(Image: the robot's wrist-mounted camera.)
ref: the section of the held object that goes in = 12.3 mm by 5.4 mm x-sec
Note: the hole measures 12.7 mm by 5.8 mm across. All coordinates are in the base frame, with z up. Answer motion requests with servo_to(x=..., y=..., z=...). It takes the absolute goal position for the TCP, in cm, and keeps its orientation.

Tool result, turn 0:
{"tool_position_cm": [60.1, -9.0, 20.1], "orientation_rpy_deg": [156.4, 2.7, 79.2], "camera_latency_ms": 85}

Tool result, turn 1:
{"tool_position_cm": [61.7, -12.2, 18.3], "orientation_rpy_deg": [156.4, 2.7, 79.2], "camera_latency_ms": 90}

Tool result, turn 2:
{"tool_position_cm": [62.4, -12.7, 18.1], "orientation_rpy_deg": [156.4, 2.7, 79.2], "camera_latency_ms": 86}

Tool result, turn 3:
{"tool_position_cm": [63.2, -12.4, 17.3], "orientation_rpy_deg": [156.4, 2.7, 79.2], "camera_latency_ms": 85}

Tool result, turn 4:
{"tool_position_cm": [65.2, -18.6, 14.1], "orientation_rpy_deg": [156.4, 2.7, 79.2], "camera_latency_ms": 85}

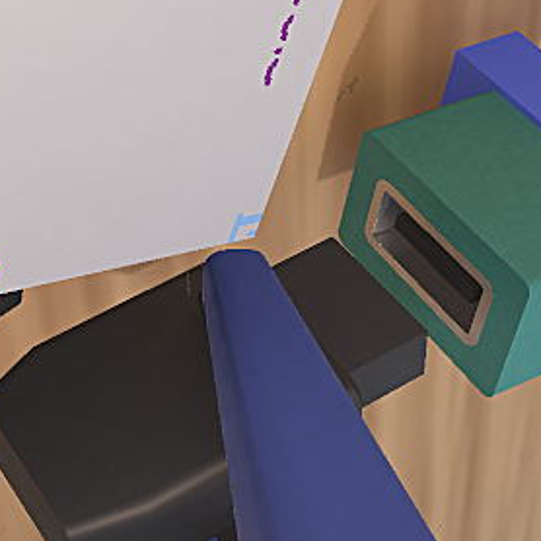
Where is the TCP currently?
[65.2, -18.6, 14.1]
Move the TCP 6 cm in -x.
servo_to(x=59.2, y=-18.6, z=14.1)
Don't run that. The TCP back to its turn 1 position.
servo_to(x=61.7, y=-12.2, z=18.3)
